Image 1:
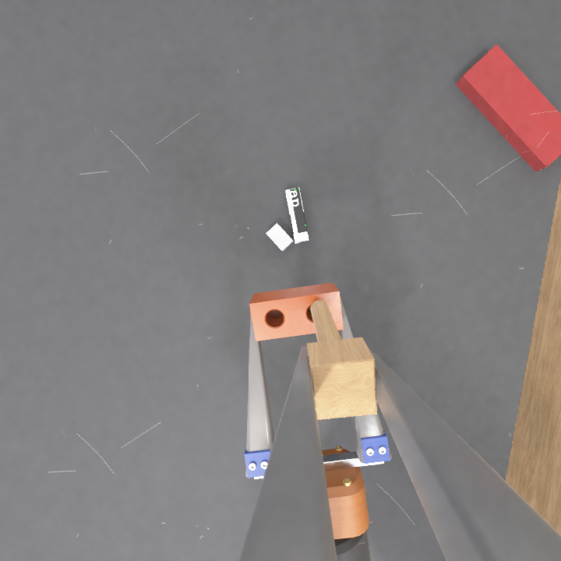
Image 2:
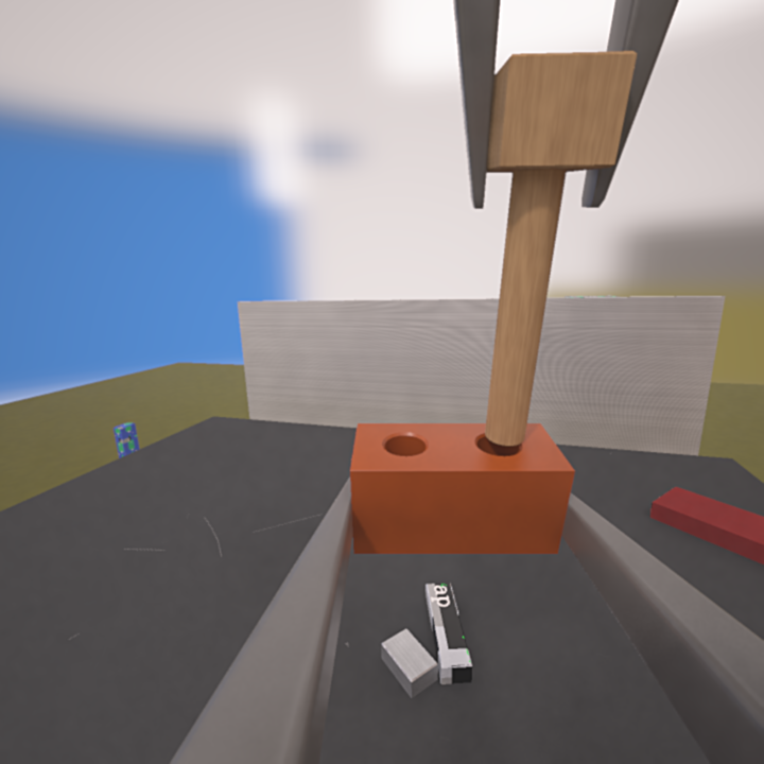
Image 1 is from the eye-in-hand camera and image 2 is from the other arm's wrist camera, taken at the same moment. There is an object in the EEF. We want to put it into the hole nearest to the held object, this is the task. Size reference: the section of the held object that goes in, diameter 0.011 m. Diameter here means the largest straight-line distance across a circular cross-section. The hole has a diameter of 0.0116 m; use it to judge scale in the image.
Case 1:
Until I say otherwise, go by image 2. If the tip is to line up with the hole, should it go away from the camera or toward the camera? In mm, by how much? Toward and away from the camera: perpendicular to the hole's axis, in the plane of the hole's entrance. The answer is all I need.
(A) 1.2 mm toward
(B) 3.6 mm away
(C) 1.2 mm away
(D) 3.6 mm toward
D

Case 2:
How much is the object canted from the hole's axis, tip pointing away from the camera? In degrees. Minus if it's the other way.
3.0

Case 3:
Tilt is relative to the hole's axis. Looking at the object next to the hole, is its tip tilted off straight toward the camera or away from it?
Its tip is tilted off away from the camera.
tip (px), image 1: (319, 308)
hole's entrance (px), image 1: (316, 313)
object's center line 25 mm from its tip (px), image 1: (324, 324)
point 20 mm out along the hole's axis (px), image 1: (319, 324)
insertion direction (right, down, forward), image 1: [0.00, -0.19, 0.98]
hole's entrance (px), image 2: (498, 443)
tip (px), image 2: (504, 434)
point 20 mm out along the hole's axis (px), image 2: (506, 376)
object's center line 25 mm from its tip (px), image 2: (515, 352)
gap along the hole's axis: 1.2 mm
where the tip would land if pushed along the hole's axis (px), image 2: (504, 438)
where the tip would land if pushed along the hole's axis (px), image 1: (319, 308)

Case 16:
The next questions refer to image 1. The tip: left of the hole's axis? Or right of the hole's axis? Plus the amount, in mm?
right, 3.0 mm

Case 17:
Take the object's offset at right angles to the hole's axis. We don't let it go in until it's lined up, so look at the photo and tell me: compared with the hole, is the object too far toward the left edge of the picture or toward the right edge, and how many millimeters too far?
Toward the right edge, 3.0 mm
